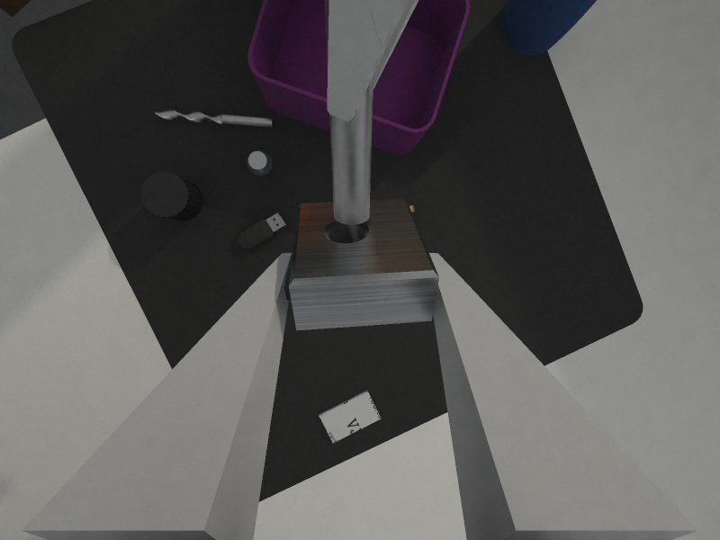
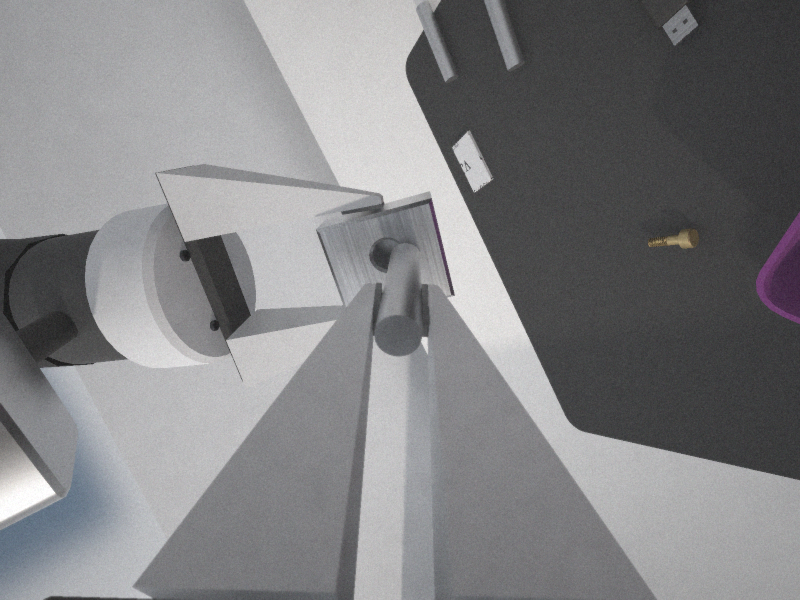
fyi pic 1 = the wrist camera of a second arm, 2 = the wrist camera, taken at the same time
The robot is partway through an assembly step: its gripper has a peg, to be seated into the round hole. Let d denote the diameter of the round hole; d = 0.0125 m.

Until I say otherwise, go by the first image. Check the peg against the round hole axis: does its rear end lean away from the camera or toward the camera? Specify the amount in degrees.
1° toward
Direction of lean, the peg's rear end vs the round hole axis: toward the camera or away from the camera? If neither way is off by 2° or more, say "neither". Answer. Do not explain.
neither
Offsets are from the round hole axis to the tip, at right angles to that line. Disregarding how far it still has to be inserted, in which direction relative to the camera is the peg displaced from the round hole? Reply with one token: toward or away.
away
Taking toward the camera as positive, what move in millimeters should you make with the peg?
7.0 mm
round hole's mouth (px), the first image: (346,230)
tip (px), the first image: (351,215)
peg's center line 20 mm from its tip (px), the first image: (351,157)
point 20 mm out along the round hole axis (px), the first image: (344,171)
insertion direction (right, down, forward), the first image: [0.01, 0.79, 0.62]
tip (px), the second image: (405,257)
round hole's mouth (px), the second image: (387,255)
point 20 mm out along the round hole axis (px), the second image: (384,272)
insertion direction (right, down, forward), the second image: [0.04, -0.40, 0.91]
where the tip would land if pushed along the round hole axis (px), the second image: (405,256)
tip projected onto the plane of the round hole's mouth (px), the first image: (351,219)
